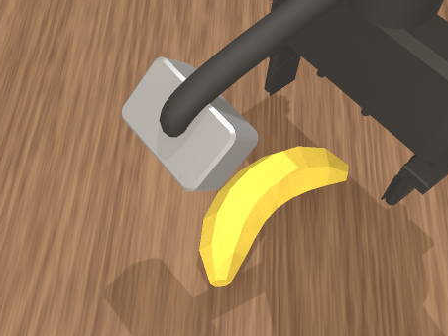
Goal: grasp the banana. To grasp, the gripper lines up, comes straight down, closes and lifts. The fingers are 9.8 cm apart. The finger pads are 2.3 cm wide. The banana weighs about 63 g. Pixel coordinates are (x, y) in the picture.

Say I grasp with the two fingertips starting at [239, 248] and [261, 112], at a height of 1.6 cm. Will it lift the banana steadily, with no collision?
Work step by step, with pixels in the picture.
Way in: a finger hits the banana at [220, 240].
Answer: No
